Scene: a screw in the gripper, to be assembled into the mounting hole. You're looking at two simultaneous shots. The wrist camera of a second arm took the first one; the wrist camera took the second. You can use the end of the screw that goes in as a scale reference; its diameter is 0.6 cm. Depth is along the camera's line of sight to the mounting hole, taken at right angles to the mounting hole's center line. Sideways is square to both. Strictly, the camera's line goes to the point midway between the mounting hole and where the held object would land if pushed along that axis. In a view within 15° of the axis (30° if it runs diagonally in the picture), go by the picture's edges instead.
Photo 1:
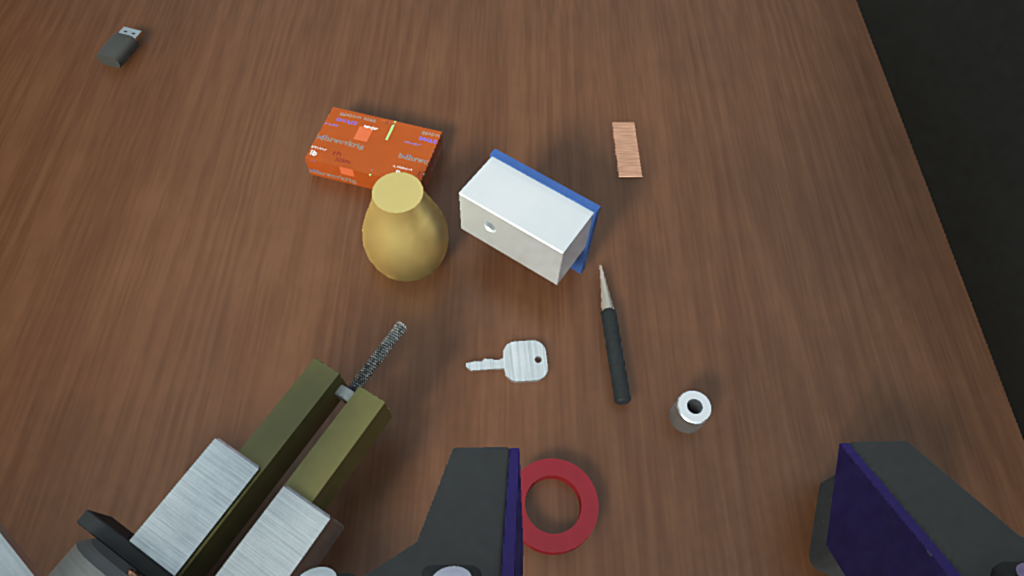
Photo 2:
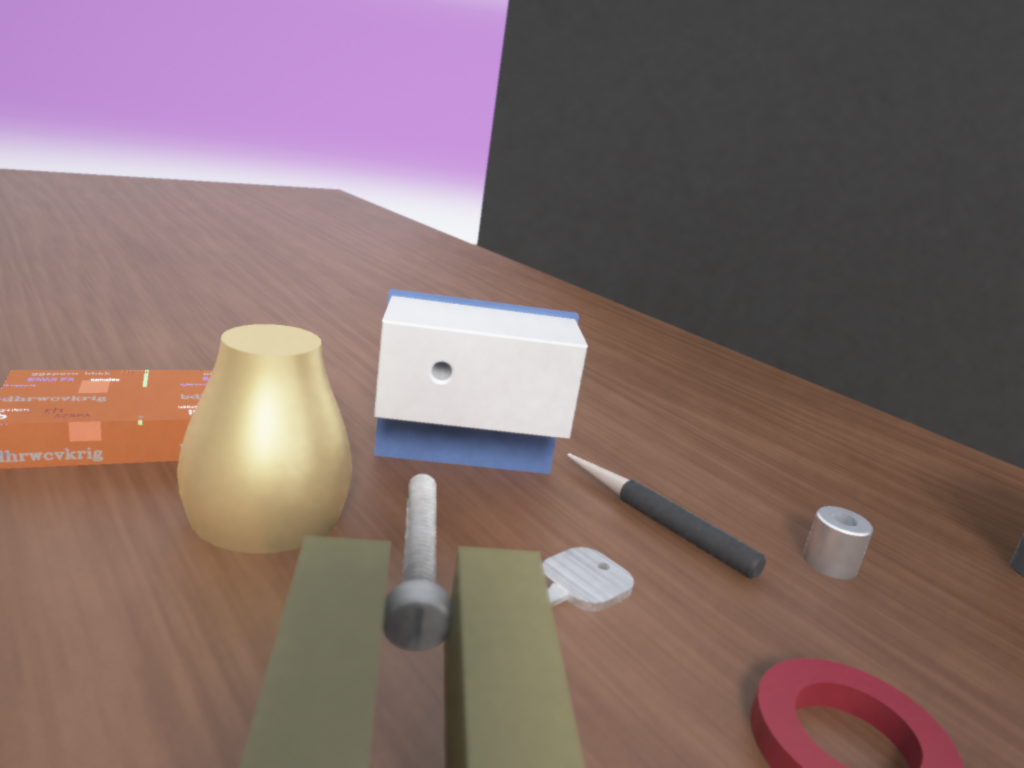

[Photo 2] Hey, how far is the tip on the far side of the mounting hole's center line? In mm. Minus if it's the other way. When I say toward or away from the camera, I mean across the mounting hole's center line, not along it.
1

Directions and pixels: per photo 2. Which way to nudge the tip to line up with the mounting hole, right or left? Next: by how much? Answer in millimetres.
2 mm right

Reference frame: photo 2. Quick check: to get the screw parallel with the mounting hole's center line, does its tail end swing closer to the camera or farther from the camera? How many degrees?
2 degrees closer

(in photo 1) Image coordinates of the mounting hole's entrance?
(489, 226)

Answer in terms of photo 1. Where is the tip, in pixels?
(402, 325)

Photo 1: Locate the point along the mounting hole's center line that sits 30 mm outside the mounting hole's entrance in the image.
(455, 266)

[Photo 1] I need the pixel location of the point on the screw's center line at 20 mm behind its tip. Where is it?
(377, 358)

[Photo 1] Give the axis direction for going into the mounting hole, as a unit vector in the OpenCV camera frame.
[0.56, -0.71, 0.42]

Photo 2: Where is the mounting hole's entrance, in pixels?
(441, 372)

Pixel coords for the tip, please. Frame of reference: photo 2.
(422, 485)

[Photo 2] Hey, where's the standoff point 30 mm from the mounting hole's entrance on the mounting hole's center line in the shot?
(437, 410)

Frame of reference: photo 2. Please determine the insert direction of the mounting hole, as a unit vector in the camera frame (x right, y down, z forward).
[-0.06, -0.36, 0.93]

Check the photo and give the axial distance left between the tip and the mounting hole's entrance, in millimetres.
71

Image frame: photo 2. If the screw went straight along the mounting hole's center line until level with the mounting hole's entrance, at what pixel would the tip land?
(435, 373)

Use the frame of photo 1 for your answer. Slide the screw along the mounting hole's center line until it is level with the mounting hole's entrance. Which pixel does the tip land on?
(486, 225)
